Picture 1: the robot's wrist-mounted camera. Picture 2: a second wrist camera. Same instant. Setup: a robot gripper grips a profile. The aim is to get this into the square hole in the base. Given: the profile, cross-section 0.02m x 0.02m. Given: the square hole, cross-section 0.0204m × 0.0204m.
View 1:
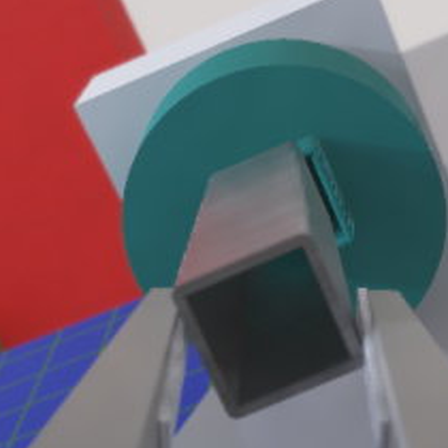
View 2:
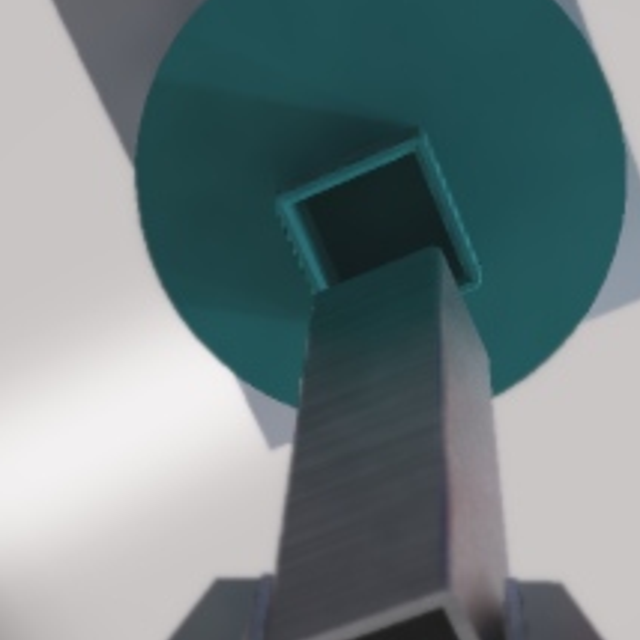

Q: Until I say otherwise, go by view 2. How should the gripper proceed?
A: Tilt the profile's back end 8° up in the image, pivoting on its tip. Shift the profile 3 mm left and 9 mm up in the image. Then slide it straight in.
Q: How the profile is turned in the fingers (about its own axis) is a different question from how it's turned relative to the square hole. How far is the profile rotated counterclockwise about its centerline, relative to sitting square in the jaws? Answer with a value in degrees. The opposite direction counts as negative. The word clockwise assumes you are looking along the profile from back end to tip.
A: 24
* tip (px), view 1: [270, 201]
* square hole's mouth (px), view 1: [286, 215]
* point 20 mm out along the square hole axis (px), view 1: [286, 246]
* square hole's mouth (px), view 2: [378, 241]
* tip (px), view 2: [401, 329]
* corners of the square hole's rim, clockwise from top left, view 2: [289, 206], [414, 152], [466, 277], [344, 327]
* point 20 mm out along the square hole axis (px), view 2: [377, 269]
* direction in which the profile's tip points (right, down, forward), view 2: [-0.01, -0.52, 0.85]
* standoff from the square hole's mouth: 18 mm
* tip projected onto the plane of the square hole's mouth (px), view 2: [401, 301]
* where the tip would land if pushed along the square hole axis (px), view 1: [271, 175]
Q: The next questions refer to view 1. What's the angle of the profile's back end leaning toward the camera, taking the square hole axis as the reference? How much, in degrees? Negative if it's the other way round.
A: 8
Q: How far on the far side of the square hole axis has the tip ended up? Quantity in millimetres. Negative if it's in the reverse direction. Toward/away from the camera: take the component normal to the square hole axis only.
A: -9
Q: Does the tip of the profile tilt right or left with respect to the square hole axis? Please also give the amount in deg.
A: 0°
